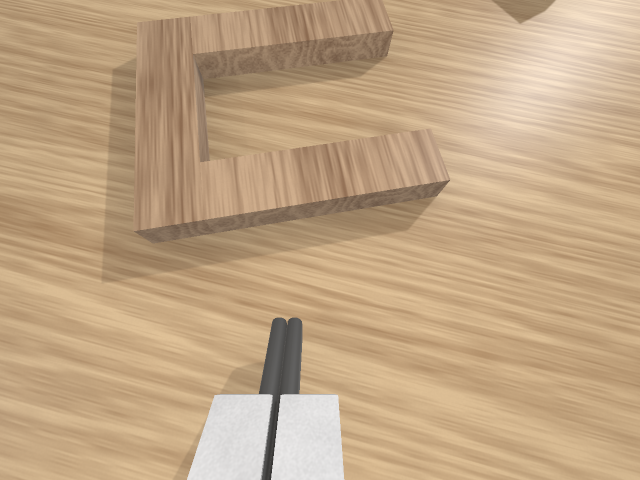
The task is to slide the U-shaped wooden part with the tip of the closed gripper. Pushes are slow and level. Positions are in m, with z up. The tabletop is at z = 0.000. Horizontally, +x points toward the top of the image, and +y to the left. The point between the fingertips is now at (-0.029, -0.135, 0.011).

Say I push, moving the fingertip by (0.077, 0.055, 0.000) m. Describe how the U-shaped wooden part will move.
It slides, and turns clockwise by about 20° (seen from above).

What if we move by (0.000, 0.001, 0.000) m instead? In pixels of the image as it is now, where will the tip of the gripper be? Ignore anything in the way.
(285, 329)
